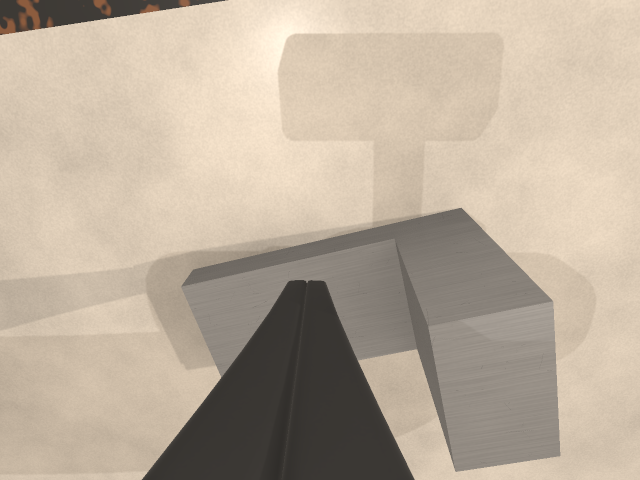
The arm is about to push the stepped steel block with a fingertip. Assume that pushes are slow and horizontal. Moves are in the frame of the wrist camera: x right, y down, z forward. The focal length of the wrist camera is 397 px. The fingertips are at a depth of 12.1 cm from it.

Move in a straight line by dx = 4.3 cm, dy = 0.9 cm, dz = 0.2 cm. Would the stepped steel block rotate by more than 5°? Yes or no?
Yes

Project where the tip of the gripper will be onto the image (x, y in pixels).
[446, 317]
